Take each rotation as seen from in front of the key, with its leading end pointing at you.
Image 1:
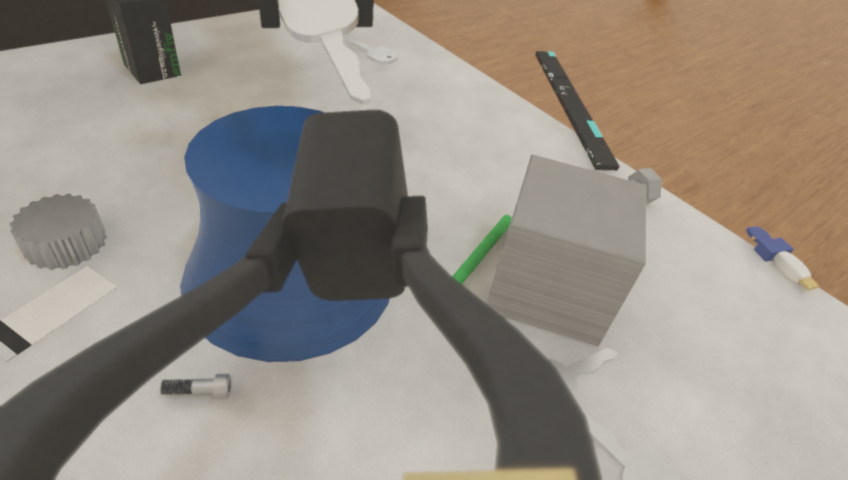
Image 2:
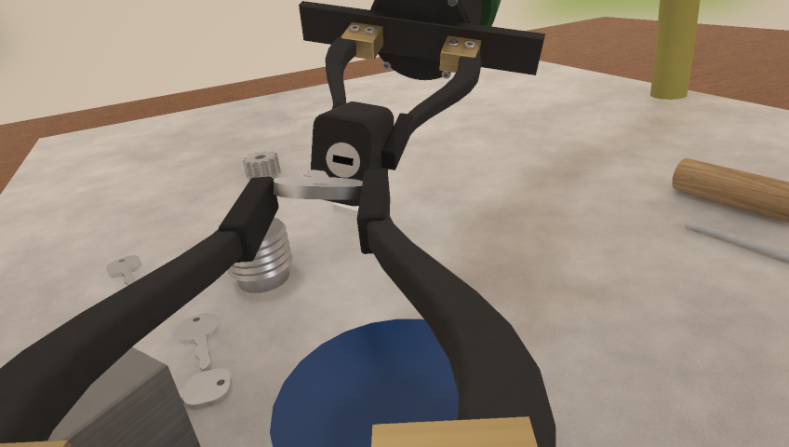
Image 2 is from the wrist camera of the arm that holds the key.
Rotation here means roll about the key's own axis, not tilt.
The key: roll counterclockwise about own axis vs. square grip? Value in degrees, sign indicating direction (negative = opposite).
7
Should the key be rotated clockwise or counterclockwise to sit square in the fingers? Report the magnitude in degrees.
Clockwise, 7°
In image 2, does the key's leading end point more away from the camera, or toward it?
Away
